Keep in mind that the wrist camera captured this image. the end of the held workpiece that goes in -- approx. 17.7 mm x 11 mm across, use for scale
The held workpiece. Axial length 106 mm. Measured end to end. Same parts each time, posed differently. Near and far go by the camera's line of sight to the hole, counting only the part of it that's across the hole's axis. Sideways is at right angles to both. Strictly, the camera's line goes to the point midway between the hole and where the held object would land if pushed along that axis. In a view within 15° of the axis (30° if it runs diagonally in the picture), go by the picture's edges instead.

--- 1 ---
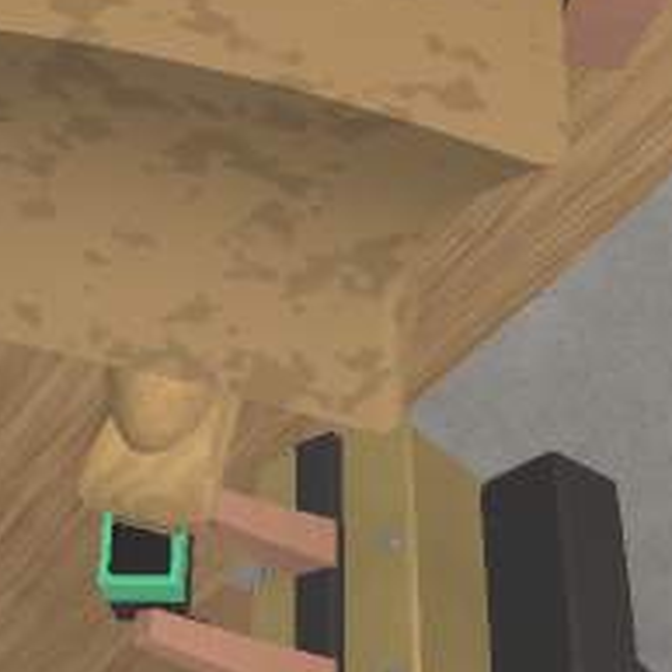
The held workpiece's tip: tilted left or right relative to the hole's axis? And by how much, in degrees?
9° left
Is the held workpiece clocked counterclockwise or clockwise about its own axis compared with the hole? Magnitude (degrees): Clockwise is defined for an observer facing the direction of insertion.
10° clockwise
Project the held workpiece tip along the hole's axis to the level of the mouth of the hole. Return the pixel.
(169, 528)

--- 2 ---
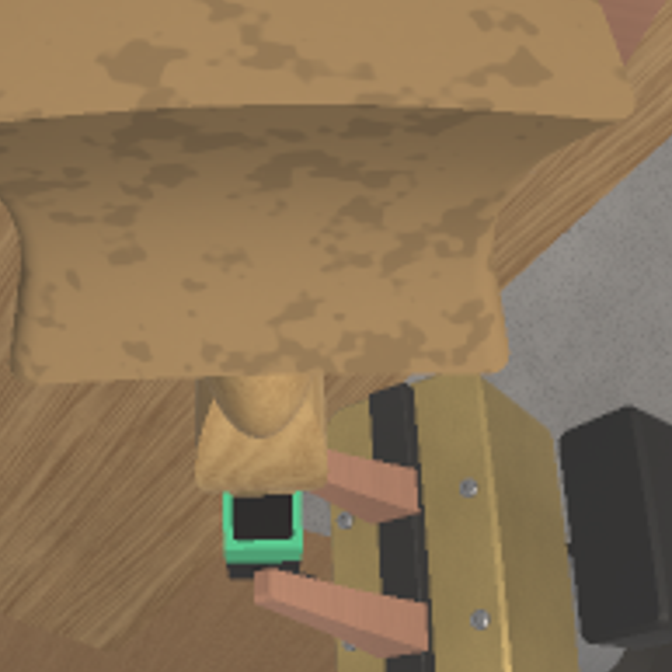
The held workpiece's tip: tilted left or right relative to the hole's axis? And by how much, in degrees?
0°
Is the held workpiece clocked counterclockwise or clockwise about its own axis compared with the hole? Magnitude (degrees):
0°
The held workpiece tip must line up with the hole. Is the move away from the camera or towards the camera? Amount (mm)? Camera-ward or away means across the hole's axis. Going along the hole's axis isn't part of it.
0.3 mm towards
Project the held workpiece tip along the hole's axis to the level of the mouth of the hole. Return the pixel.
(262, 493)

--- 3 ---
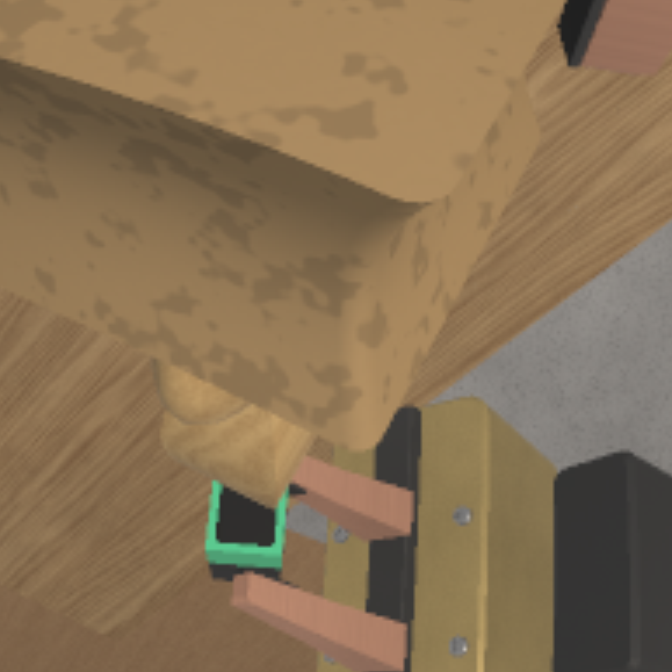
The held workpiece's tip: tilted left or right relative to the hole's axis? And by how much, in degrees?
0°
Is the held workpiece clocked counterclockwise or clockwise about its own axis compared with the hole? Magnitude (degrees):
23° clockwise
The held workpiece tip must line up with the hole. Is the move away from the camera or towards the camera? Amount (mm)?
1.0 mm away
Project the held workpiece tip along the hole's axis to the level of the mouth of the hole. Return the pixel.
(264, 504)

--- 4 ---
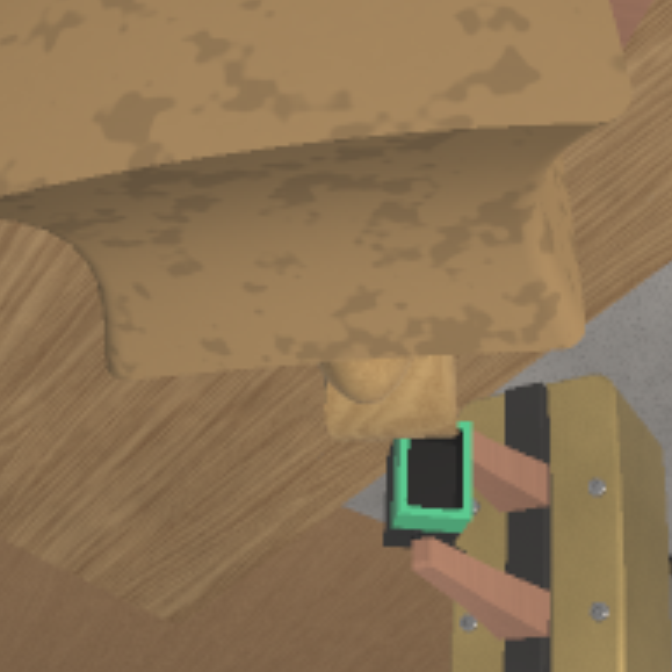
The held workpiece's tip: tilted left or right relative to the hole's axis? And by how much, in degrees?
10° right
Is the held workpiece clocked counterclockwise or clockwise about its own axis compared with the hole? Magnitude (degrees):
3° counterclockwise
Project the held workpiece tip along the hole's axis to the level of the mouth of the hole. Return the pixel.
(385, 457)

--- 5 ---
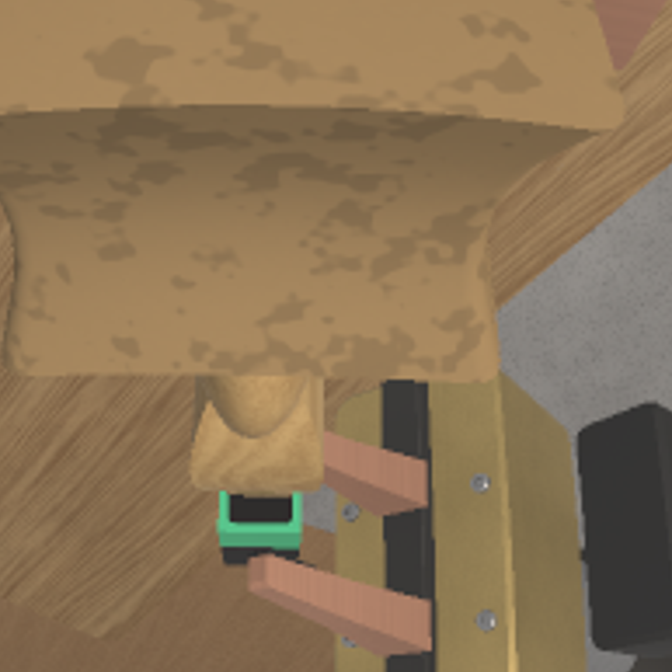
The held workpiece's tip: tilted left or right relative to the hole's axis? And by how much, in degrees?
0°
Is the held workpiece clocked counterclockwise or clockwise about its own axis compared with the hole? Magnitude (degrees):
0°
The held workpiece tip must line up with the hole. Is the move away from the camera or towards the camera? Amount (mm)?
0.0 mm
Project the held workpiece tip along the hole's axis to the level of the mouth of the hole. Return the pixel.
(261, 476)

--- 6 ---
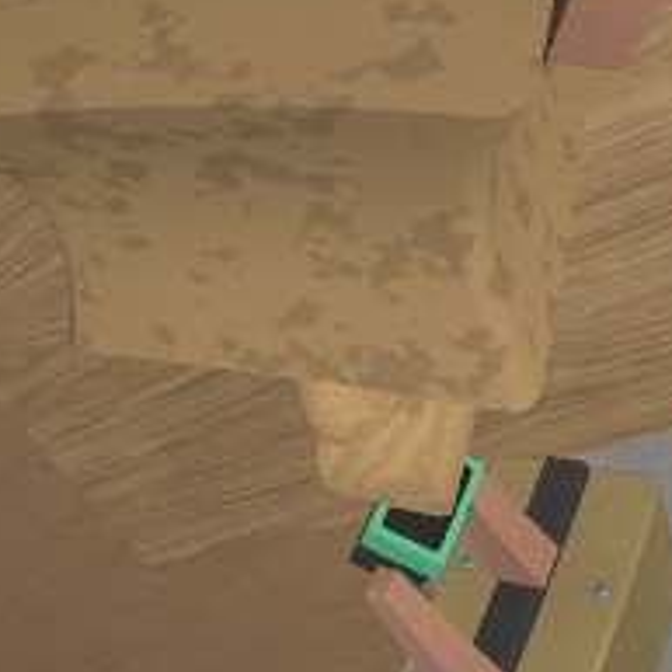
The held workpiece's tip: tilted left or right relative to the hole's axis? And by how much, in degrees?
19° right
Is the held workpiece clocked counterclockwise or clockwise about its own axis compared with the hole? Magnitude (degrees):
9° counterclockwise
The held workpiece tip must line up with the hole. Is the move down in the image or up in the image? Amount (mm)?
0.6 mm down
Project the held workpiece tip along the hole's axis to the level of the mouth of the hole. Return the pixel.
(410, 493)

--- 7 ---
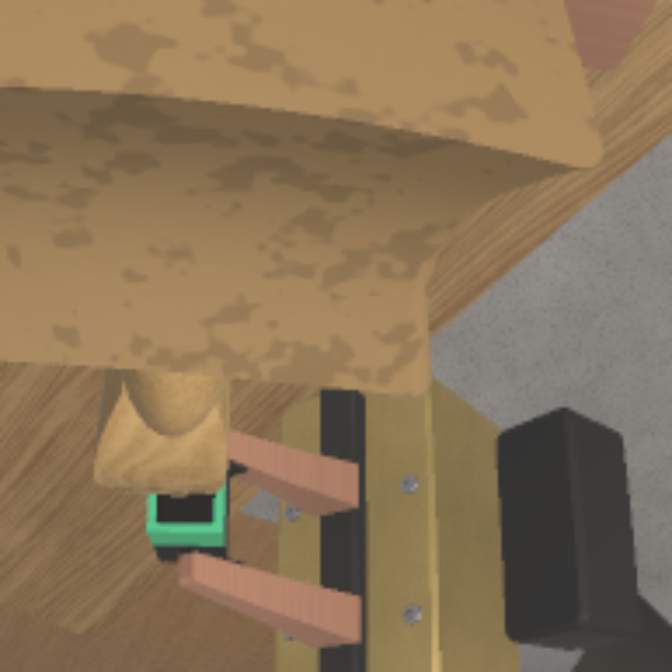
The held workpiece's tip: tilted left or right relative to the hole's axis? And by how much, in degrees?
9° left
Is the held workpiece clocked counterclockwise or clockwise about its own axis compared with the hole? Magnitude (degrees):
0°
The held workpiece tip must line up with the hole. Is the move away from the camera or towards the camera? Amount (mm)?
3.7 mm away
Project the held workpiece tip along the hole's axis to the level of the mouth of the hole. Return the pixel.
(172, 503)
